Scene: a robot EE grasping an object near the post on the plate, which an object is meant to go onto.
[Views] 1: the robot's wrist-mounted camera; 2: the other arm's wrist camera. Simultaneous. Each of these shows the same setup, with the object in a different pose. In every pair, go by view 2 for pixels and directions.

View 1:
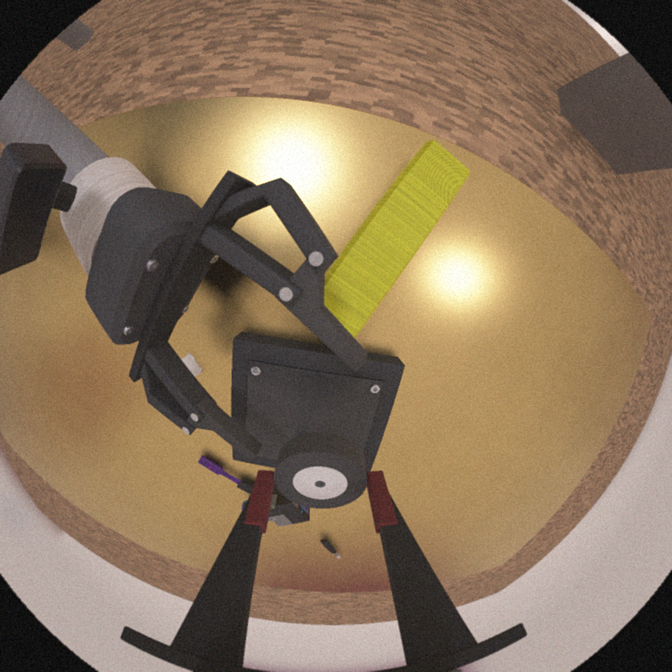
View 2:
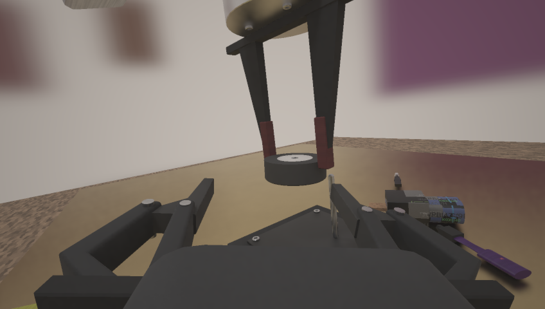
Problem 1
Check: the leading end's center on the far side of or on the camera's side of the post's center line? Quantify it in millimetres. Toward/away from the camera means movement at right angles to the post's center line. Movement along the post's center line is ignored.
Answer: 9 mm to the camera's side

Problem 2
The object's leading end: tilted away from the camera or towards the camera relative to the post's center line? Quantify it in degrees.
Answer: 1° towards

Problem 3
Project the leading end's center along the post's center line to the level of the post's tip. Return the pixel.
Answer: [295, 180]

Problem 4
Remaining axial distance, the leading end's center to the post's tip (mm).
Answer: 2 mm

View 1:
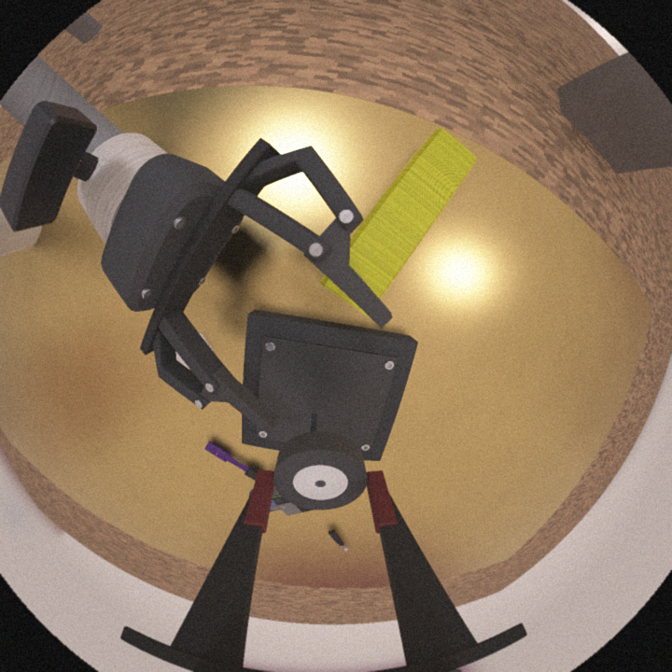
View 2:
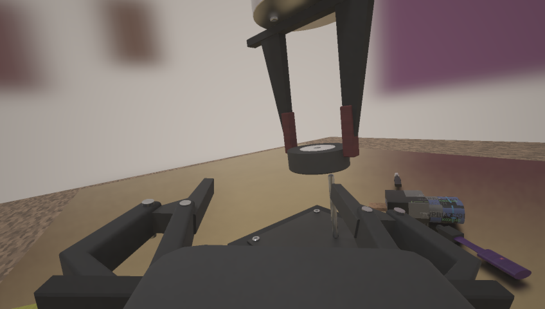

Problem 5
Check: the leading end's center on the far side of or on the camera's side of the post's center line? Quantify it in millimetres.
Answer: 3 mm to the camera's side

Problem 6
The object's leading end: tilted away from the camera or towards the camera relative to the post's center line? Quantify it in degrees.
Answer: 0°

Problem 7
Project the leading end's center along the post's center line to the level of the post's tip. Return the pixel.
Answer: [319, 176]

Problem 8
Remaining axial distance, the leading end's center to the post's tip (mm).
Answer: 7 mm

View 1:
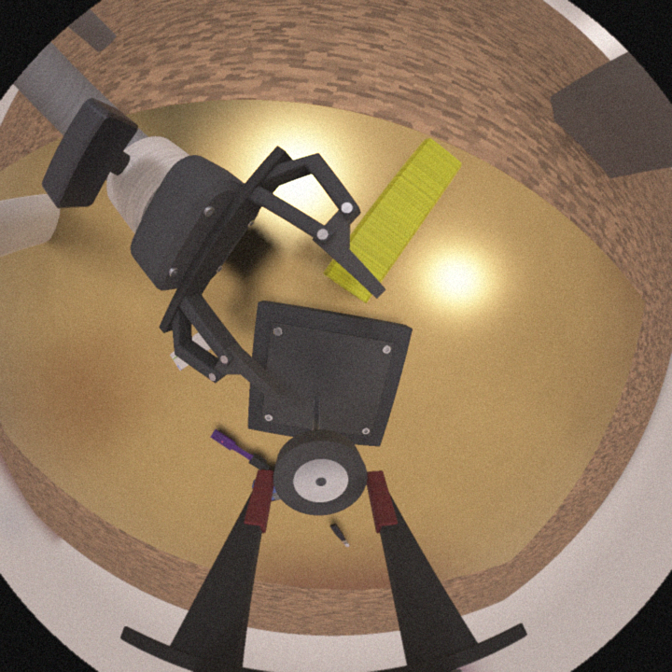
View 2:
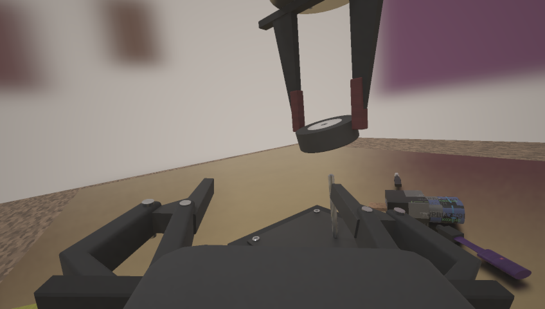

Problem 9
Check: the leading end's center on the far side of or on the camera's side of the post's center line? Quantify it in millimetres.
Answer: 4 mm to the far side

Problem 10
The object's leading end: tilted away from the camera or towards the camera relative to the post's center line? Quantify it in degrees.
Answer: 7° away

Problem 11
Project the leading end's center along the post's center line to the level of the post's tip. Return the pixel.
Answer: [331, 172]

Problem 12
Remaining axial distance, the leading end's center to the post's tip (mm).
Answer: 23 mm

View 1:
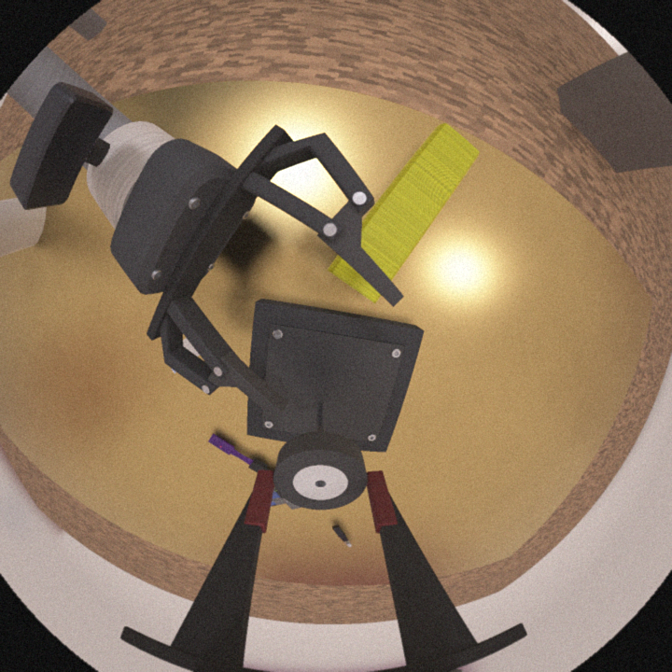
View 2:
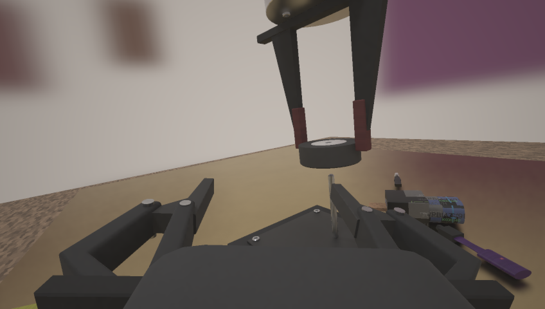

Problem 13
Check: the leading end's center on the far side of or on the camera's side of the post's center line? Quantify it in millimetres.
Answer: 0 mm

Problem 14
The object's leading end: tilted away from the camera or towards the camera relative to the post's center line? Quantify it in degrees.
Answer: 0°

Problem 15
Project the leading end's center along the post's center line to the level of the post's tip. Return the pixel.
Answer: [330, 174]

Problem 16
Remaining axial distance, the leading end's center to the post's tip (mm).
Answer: 10 mm
